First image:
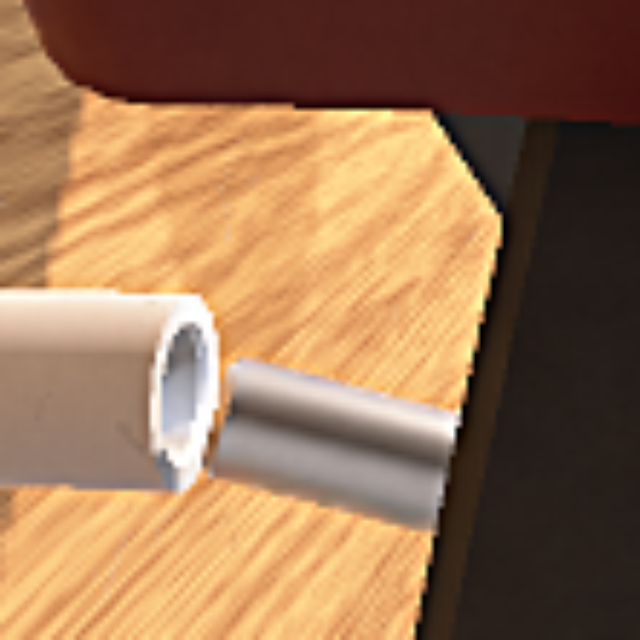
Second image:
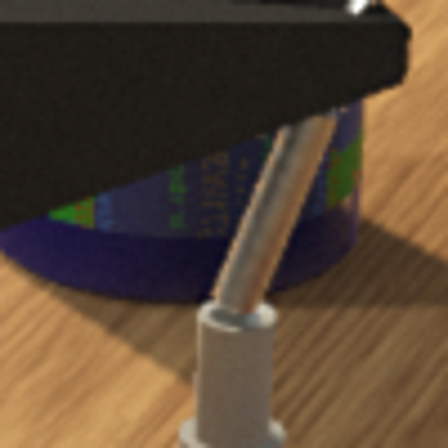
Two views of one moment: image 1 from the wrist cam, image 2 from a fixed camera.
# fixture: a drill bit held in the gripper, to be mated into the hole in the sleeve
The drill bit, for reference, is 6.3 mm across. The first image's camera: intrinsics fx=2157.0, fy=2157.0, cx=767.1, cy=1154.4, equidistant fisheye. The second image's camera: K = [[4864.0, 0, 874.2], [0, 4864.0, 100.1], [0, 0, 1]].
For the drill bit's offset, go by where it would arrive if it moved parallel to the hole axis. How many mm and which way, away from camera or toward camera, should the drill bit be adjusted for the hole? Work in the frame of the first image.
2.2 mm away from the camera.

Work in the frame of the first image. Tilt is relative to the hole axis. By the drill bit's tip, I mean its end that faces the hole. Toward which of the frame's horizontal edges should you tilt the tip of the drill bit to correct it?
Toward the bottom edge

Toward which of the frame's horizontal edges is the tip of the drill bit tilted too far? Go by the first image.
Toward the top edge

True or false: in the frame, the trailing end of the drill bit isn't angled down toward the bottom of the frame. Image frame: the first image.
False

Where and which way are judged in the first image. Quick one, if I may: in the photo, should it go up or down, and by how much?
Up, 1.0 mm

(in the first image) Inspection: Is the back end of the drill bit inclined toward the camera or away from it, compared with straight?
The back end is inclined 16.9° away from the camera.
